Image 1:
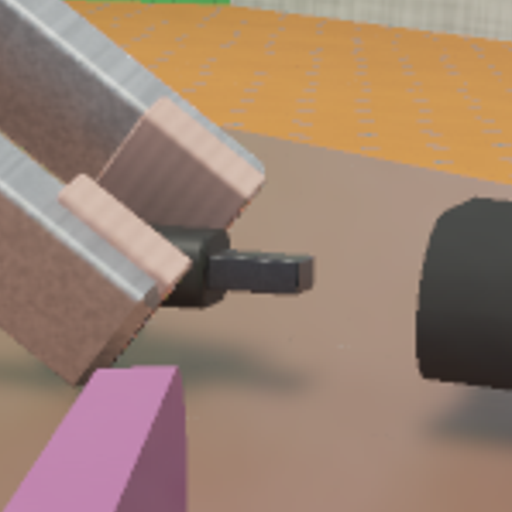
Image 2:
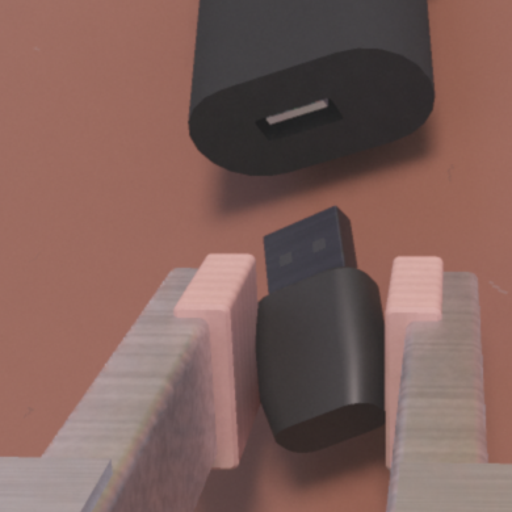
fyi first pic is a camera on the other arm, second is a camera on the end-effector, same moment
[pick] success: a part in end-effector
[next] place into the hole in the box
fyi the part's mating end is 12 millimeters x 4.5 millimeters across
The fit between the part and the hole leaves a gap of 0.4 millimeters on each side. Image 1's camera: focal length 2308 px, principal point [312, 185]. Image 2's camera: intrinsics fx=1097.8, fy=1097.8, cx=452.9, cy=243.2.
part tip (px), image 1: [306, 275]
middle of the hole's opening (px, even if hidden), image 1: [455, 283]
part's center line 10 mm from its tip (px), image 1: [231, 270]
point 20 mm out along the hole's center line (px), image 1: [306, 265]
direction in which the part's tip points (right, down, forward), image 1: [0.98, 0.07, -0.17]
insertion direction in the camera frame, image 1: [0.96, 0.11, -0.27]
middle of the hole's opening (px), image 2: [299, 120]
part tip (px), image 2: [306, 227]
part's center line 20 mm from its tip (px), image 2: [321, 347]
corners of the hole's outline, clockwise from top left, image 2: [253, 121], [329, 97], [344, 119], [269, 142]
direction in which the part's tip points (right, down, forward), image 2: [-0.18, -0.80, 0.57]
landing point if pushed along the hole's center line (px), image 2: [307, 123]
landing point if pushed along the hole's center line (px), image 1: [453, 293]
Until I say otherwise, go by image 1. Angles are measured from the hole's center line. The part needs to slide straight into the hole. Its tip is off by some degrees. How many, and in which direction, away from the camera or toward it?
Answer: 5 degrees, away from the camera.
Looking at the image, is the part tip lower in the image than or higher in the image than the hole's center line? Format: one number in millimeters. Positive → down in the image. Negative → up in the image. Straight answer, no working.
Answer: 1
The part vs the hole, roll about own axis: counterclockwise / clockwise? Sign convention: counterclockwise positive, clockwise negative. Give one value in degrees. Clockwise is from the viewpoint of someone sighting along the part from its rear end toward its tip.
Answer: 4
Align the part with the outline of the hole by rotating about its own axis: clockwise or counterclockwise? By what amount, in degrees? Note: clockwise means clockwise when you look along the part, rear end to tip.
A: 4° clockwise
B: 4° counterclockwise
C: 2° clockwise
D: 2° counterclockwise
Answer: A
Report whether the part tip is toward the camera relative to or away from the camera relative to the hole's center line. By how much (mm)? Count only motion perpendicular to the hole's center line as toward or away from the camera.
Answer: 1 mm toward
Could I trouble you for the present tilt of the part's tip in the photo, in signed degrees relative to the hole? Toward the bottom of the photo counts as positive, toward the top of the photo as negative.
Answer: -3°
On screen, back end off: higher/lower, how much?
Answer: Lower, 3°
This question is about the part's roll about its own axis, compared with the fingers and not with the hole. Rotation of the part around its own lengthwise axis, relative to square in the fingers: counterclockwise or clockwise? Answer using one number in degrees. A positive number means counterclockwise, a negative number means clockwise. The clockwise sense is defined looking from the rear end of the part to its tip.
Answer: 25
